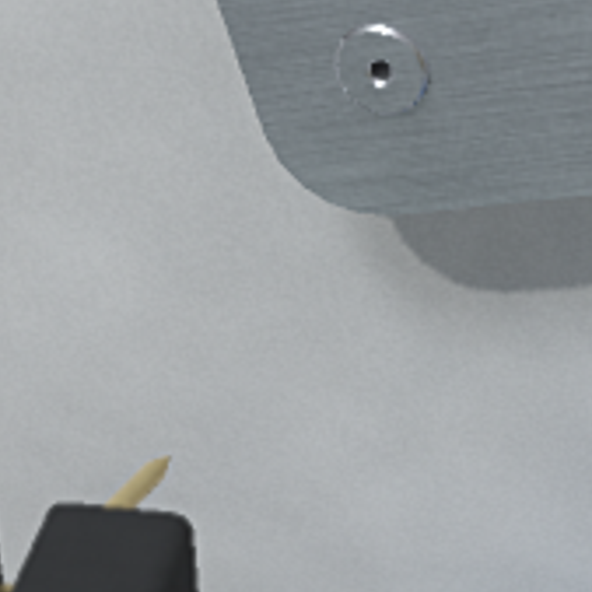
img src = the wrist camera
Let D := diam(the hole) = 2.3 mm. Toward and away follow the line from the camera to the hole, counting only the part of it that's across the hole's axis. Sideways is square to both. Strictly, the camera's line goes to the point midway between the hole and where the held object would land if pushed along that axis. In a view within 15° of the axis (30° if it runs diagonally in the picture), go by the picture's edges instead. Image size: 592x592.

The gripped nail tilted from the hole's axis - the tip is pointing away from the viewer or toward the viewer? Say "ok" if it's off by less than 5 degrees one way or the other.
Away
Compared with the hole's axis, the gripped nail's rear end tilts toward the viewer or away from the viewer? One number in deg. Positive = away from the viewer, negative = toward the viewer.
-11
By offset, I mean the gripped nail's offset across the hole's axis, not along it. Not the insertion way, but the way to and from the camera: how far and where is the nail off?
0.8 mm too close to the camera
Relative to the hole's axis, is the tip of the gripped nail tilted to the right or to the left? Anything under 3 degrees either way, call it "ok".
Right
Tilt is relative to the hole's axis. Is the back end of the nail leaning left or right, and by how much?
Left, 9°
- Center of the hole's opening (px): (379, 72)
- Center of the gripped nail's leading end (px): (168, 457)
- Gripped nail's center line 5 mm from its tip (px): (143, 482)
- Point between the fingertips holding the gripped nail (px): (31, 575)
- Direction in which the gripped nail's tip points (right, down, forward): [0.26, -0.48, 0.84]
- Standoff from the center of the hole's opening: 65.9 mm
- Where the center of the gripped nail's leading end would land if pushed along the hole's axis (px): (380, 65)
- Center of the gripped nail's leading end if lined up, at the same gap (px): (168, 464)
